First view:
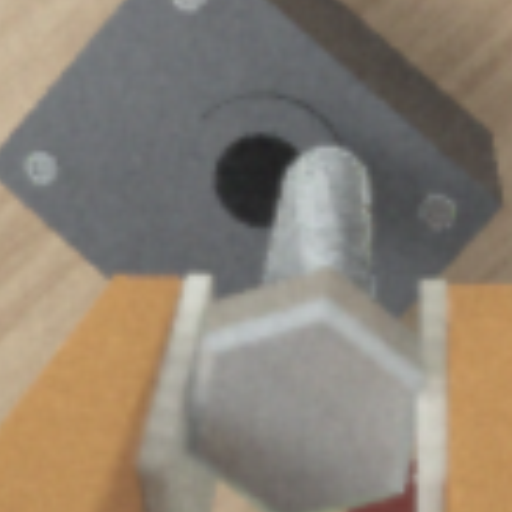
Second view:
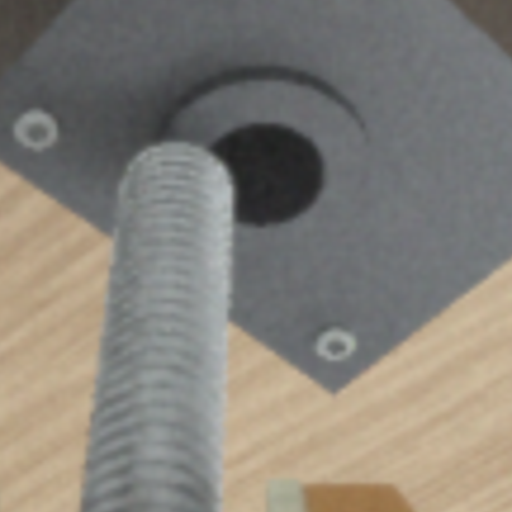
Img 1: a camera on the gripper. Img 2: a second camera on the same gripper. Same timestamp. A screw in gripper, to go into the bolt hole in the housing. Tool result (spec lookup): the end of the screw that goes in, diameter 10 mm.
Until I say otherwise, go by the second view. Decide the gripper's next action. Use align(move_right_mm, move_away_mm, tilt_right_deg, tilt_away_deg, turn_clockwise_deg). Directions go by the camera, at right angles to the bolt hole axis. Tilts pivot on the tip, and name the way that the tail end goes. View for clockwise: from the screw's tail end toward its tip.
align(7.7, 0.7, 3, 1, 0)
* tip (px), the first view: (328, 188)
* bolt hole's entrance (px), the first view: (262, 181)
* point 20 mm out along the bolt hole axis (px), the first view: (238, 227)
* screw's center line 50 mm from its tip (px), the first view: (311, 342)
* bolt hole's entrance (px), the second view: (262, 175)
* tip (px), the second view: (176, 186)
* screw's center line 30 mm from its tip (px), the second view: (158, 412)
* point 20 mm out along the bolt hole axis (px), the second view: (276, 313)
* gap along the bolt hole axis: 0.20 cm
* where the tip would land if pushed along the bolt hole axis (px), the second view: (176, 173)
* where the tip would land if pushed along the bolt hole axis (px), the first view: (329, 184)

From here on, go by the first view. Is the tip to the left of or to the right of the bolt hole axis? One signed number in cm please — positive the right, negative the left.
+0.77

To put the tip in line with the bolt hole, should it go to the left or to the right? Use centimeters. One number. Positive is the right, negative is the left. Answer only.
-0.77
